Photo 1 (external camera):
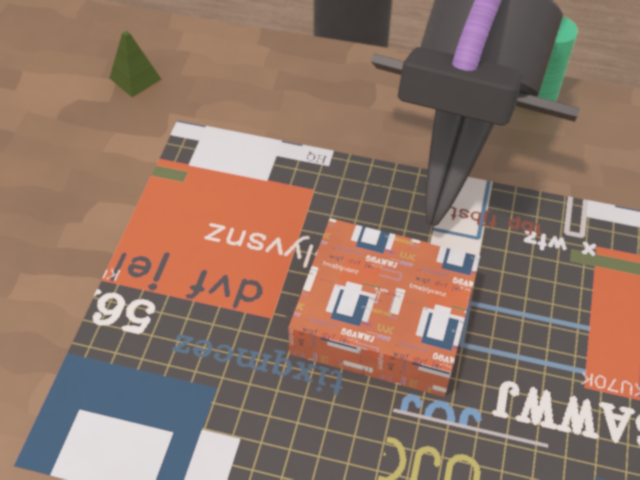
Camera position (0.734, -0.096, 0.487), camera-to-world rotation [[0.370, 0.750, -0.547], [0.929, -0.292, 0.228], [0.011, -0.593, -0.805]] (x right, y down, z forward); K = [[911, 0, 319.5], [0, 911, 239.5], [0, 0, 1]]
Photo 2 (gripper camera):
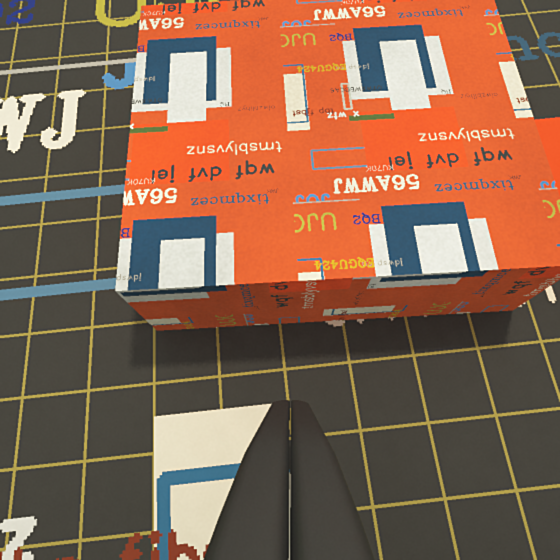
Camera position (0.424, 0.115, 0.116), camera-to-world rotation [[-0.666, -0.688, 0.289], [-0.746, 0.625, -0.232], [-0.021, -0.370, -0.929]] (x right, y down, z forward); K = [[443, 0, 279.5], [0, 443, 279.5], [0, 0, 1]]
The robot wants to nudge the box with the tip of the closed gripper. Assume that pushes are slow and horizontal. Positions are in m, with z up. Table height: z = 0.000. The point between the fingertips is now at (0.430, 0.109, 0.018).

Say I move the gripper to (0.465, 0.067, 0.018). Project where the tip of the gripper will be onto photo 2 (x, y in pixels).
(319, 190)

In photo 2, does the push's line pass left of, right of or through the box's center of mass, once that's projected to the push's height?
Through it

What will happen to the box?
It slides along with almost no turn.
